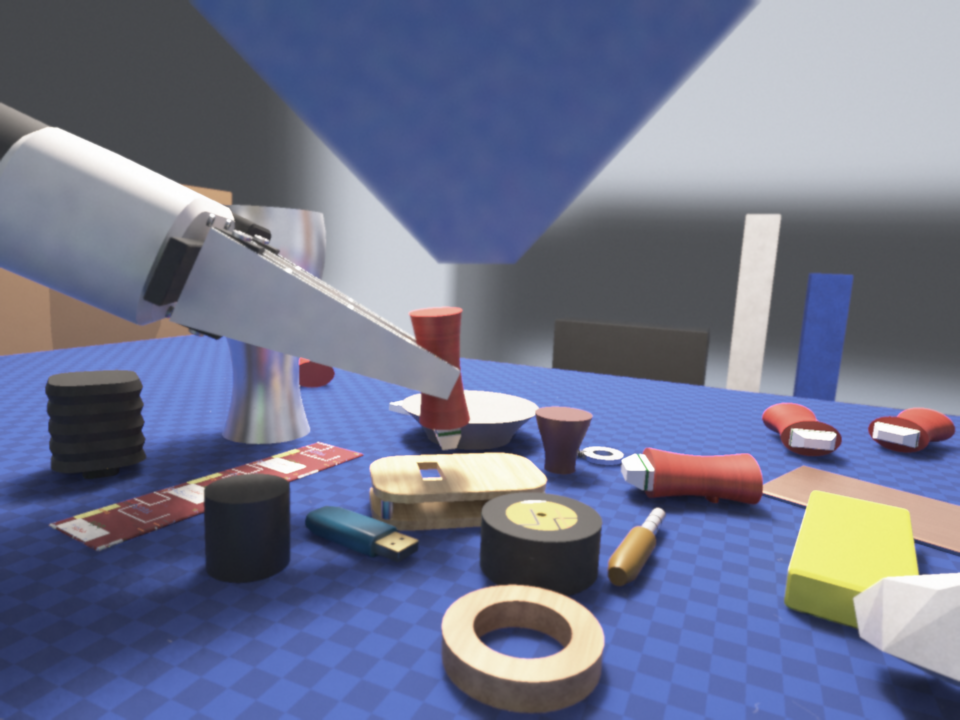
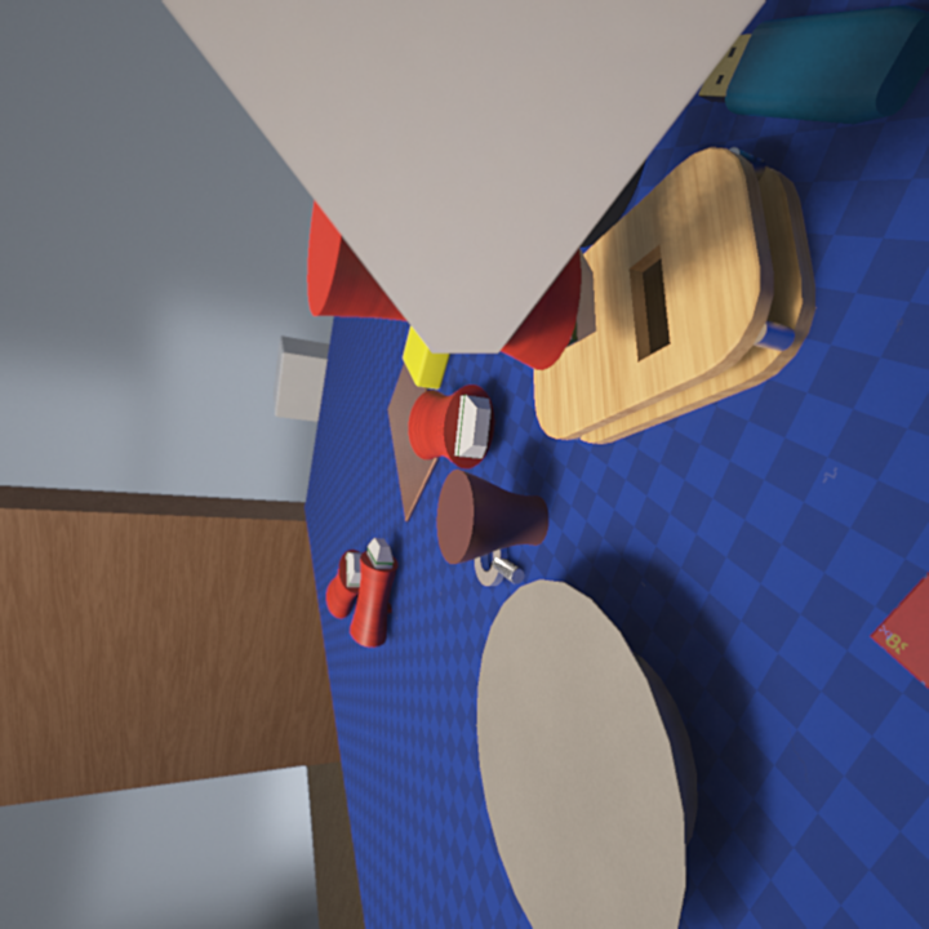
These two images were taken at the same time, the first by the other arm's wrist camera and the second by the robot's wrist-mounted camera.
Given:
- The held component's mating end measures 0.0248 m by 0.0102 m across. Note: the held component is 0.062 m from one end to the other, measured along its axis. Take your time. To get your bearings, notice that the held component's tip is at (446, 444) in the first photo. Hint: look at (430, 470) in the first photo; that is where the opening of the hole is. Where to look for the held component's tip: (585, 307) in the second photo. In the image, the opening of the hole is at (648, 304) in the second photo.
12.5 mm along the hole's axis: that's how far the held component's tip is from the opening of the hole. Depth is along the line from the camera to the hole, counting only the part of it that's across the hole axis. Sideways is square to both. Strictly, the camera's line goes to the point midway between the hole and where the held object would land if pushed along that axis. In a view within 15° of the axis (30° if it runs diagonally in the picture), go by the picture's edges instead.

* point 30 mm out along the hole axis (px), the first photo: (432, 407)
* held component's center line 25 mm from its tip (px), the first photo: (442, 392)
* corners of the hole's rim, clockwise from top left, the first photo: (415, 461), (437, 461), (446, 479), (423, 480)
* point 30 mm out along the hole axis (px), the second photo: (538, 275)
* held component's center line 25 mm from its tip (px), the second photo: (498, 277)
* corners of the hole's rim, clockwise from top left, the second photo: (629, 268), (659, 243), (670, 344), (637, 362)
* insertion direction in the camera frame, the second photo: [0.91, 0.09, 0.40]
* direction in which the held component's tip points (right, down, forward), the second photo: [0.86, 0.11, 0.50]
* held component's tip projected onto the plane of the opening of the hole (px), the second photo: (627, 317)
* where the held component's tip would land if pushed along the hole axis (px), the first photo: (445, 469)
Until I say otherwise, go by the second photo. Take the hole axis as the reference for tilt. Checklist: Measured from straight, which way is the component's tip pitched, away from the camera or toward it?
The tip is pitched 5.8° away from the camera.
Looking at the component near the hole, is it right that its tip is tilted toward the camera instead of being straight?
No
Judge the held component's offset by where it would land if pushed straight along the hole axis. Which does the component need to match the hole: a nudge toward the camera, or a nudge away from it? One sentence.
It needs a nudge toward the camera.
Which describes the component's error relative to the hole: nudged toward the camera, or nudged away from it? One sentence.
It's nudged away from the camera.
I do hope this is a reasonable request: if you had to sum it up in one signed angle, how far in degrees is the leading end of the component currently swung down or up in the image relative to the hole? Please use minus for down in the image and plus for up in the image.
-3.8°
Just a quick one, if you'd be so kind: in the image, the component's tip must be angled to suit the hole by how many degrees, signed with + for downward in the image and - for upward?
-3.8°
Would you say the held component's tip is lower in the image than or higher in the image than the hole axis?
lower
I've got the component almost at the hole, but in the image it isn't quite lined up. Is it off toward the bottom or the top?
bottom
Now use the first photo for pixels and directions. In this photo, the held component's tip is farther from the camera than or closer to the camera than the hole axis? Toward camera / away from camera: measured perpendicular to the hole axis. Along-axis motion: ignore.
farther
